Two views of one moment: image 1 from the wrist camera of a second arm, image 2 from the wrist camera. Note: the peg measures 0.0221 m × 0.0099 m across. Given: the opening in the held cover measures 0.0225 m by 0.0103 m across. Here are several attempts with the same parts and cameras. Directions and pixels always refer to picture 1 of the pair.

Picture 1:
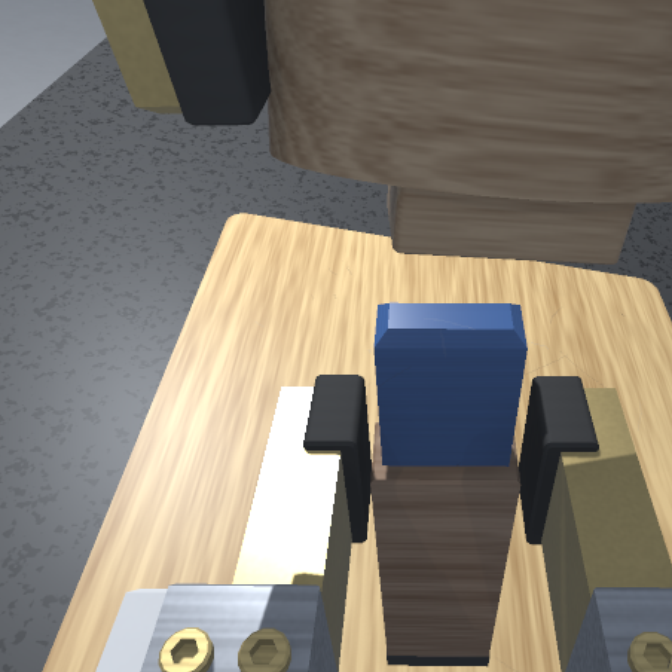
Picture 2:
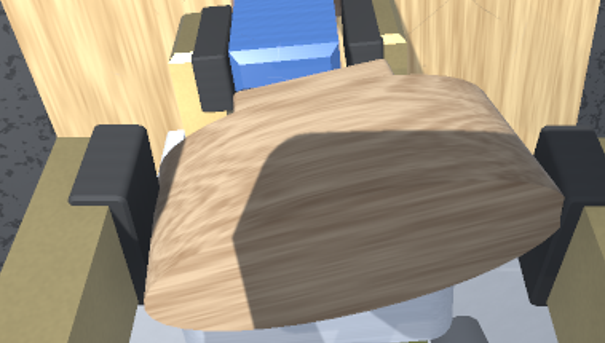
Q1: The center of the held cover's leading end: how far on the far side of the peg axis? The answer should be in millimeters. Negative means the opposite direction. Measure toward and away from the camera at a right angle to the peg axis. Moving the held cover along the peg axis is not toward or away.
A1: 0.7
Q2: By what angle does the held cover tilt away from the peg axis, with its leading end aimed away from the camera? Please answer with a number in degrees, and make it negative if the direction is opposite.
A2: -9
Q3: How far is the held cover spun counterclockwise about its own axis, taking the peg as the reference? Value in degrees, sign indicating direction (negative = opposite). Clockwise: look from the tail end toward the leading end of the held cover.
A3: 5
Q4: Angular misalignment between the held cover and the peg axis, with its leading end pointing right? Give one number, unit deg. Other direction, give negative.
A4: -5
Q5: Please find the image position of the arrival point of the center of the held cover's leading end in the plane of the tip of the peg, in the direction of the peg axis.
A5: (488, 314)
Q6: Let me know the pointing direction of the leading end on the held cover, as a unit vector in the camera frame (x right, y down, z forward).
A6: [-0.10, 0.81, 0.58]
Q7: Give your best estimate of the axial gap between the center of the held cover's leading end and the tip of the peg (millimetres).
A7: 14.3

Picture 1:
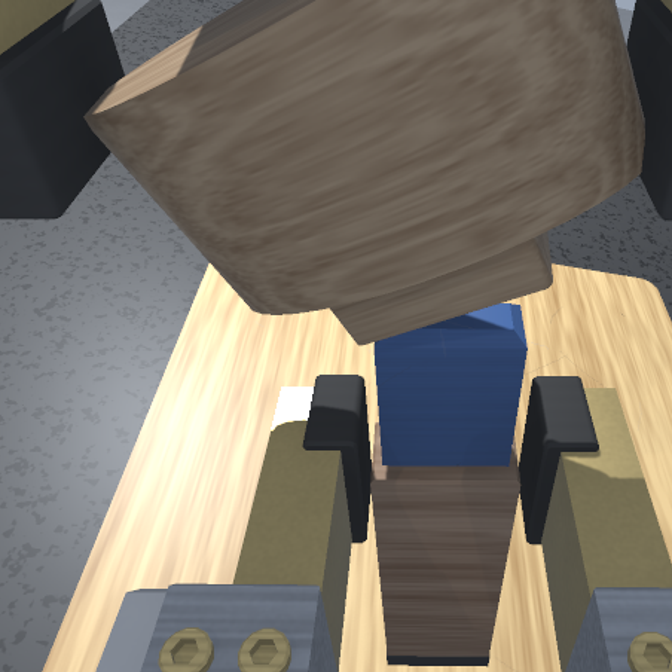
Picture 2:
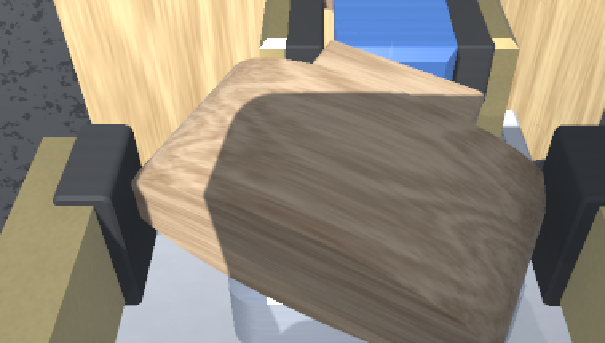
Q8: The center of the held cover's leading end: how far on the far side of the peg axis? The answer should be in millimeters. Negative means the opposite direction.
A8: -0.2
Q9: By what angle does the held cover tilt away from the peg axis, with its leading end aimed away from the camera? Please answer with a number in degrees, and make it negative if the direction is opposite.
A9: 3
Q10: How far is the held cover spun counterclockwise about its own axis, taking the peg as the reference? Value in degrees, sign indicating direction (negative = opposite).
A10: -4
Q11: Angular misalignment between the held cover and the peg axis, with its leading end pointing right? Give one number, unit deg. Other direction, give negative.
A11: 26
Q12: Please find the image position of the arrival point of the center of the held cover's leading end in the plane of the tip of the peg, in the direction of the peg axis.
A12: (450, 316)
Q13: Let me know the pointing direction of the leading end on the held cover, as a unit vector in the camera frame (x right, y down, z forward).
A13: [0.44, 0.64, 0.63]
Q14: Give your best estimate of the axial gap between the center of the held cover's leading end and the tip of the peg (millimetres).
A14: 6.5

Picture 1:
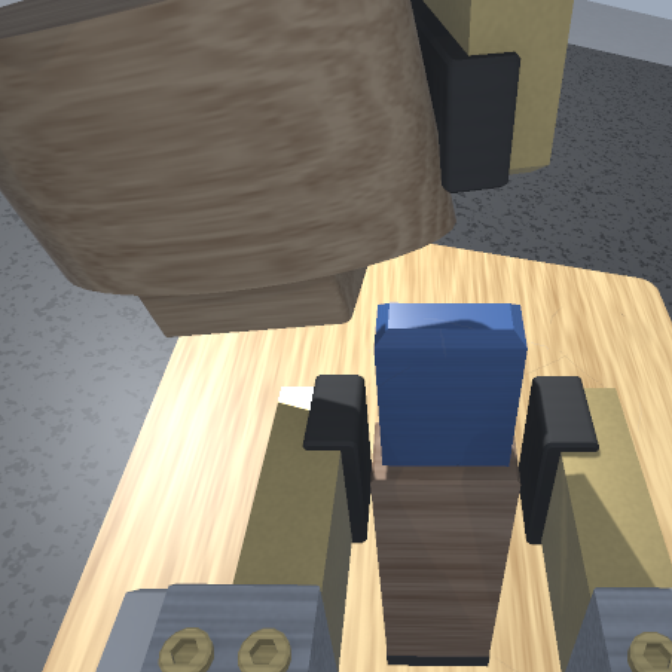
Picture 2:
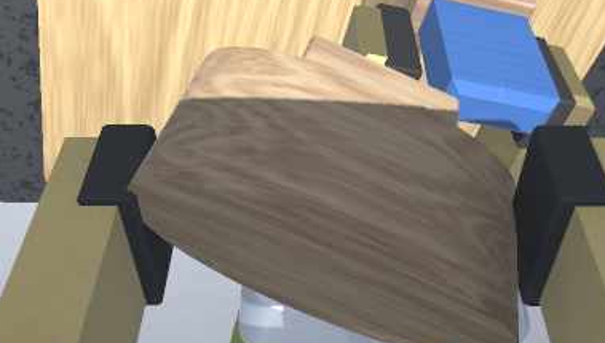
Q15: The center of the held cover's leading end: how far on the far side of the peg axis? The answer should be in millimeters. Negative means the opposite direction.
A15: 4.2
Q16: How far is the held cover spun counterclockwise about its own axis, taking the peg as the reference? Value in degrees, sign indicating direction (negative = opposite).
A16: -7
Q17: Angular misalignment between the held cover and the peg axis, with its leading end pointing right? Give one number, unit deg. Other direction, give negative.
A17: 12
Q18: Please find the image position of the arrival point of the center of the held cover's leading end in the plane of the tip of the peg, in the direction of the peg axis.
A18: (274, 311)
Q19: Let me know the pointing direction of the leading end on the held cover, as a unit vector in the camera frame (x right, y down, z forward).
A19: [0.22, 0.70, 0.68]
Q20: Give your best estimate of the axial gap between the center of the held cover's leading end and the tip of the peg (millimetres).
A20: 3.3

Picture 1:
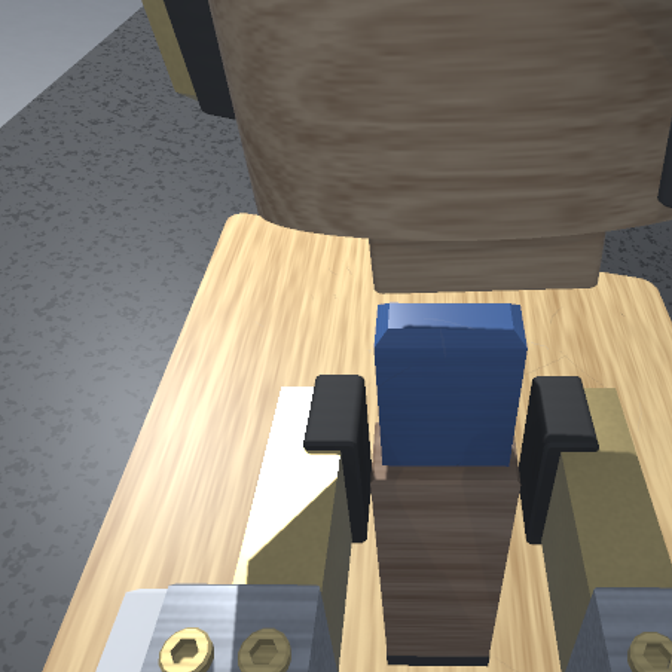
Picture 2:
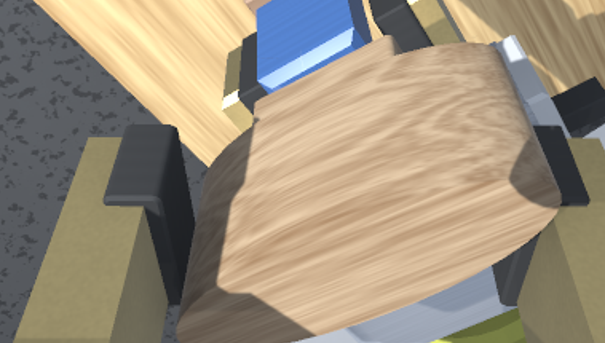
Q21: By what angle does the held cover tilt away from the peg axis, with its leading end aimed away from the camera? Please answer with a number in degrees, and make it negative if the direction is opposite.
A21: -3
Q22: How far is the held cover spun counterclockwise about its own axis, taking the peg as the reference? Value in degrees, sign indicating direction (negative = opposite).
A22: 0
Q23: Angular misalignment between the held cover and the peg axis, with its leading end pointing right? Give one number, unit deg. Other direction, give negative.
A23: 3
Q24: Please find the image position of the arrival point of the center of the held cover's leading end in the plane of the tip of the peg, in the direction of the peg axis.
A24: (477, 315)
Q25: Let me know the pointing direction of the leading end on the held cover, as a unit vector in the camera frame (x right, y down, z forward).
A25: [0.05, 0.76, 0.65]
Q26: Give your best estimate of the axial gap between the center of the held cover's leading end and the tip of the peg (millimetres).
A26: 10.2
